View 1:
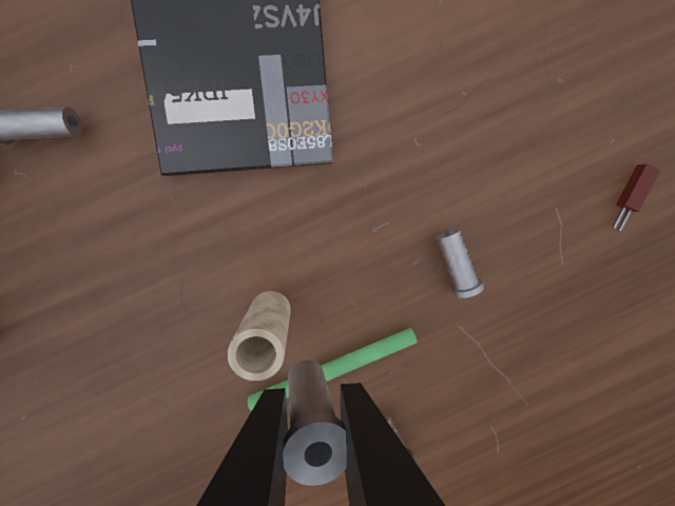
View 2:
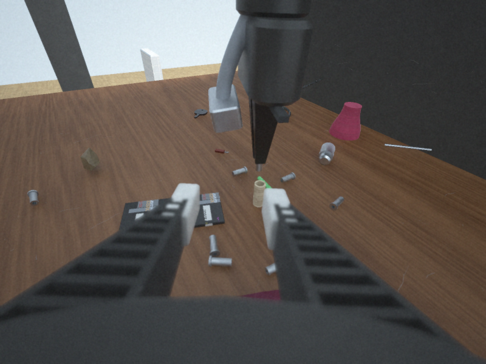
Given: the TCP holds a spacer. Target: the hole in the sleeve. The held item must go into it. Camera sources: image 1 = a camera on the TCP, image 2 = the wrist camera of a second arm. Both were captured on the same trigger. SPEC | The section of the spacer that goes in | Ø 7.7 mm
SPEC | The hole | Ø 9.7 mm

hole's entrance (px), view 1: (256, 355)
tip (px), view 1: (306, 377)
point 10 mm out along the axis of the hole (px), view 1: (248, 377)
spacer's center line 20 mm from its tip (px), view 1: (317, 447)
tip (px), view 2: (258, 169)
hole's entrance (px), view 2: (260, 183)
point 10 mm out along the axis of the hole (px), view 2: (260, 176)
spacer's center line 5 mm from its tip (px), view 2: (258, 166)
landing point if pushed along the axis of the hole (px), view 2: (258, 177)
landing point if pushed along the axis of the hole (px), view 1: (306, 351)
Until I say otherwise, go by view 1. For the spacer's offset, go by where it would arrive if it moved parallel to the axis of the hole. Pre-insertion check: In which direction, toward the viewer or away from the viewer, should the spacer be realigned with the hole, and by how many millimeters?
Away from the viewer, 2 mm
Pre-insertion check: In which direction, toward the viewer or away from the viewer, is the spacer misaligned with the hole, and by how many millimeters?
Toward the viewer, 2 mm
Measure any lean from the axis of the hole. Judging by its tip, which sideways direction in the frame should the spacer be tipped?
Right
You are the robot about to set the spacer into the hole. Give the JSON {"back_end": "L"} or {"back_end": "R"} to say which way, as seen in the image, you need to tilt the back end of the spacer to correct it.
{"back_end": "L"}
